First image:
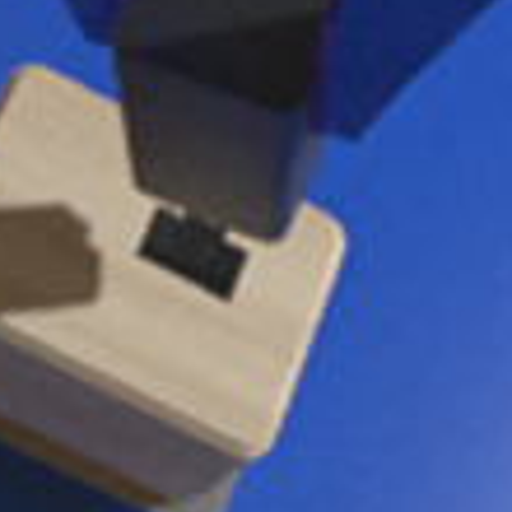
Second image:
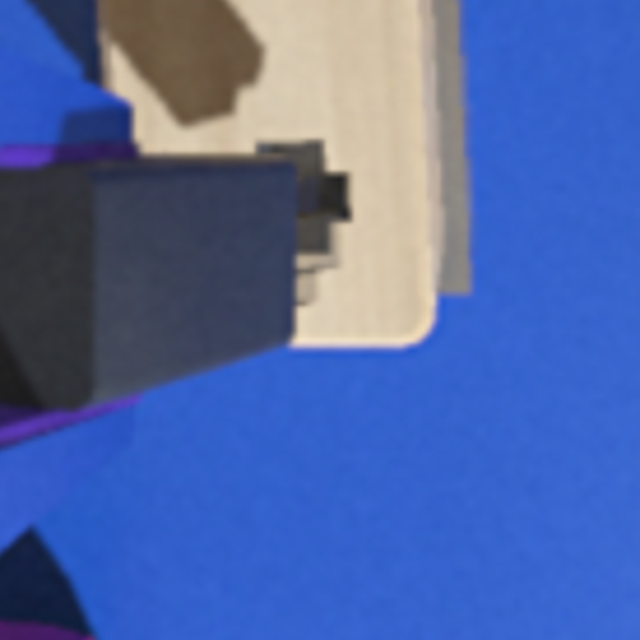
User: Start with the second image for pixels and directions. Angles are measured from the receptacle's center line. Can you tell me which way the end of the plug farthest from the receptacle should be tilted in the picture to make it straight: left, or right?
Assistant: Right
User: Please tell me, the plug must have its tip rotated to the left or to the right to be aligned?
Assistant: To the left.
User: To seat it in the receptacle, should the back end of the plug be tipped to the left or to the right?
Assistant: right
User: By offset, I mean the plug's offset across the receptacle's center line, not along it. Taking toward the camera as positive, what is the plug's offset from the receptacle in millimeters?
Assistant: 1 mm
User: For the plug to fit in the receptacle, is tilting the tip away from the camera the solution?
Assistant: No
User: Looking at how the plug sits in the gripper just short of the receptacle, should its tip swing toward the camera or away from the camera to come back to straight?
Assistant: Its tip should swing 10° toward the camera.
